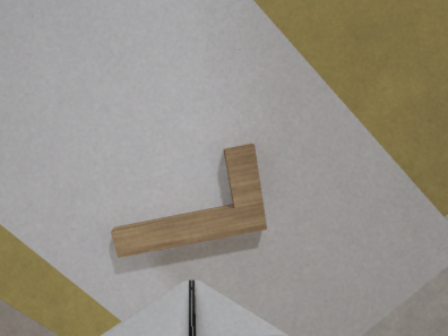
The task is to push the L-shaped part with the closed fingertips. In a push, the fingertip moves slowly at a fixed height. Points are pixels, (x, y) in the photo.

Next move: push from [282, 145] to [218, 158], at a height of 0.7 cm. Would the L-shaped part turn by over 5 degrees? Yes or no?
Yes
